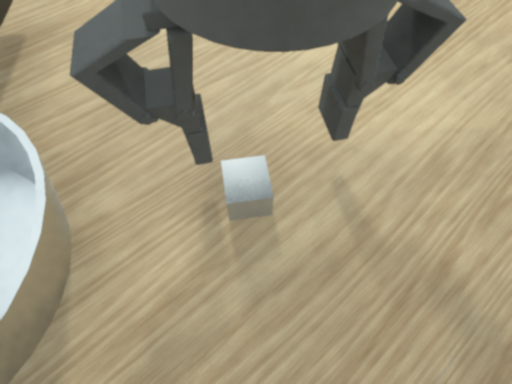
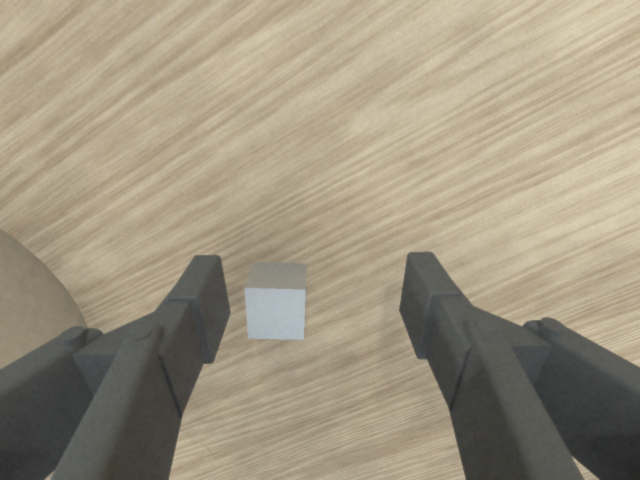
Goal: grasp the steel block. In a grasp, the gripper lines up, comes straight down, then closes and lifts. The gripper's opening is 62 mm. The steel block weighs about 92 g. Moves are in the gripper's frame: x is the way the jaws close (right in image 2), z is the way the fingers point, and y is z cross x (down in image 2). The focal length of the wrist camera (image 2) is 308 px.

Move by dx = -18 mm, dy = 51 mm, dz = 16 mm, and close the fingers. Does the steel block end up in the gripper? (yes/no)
no

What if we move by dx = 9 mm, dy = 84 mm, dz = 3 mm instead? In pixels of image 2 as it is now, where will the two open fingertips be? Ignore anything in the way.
[271, 423] and [398, 420]

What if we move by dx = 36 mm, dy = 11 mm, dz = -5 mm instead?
[328, 318] and [501, 315]

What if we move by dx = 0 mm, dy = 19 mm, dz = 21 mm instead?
[244, 293] and [385, 290]

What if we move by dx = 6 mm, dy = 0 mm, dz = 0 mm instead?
[244, 285] and [419, 282]

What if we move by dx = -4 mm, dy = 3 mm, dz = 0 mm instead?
[214, 292] and [389, 289]
